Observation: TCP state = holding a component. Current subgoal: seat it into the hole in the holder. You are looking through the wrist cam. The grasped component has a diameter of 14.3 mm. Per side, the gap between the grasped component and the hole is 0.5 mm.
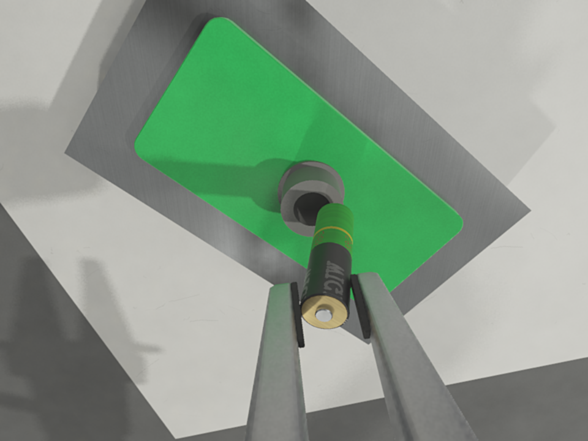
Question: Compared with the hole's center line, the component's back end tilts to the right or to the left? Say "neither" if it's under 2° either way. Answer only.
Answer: Left
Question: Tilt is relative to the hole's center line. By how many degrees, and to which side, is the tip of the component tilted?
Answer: 9° to the right
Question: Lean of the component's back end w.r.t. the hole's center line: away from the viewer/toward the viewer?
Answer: Away
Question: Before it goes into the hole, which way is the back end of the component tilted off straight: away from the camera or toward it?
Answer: The back end is tilted 4° away from the camera.
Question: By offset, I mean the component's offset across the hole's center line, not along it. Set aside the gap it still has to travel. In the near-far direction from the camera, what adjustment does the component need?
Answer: Move it nearer the camera.
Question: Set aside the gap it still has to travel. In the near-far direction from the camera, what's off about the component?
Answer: It's too far from the camera.
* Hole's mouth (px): (312, 209)
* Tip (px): (335, 218)
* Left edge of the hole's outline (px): (293, 212)
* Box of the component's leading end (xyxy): [317, 202, 353, 233]
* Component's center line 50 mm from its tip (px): (324, 312)
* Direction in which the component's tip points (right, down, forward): [0.14, -0.53, 0.83]
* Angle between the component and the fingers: 18°
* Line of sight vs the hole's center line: 27°
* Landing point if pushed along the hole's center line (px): (334, 210)
